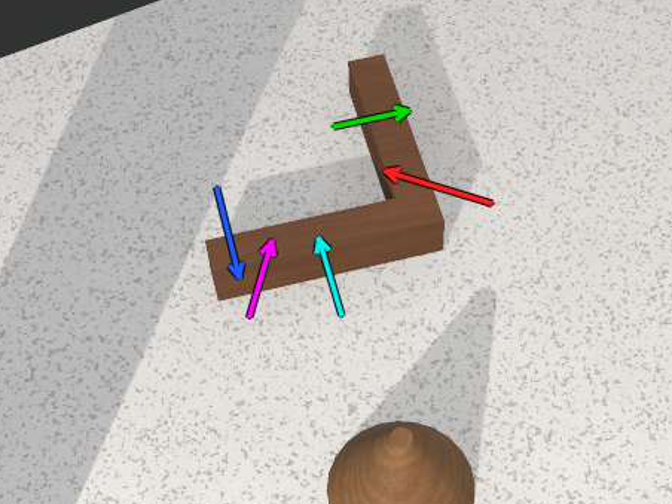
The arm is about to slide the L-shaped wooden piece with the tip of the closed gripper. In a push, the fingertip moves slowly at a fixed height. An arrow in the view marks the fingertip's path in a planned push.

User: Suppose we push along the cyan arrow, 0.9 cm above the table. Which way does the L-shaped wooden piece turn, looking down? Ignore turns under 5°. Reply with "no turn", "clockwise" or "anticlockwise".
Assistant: clockwise
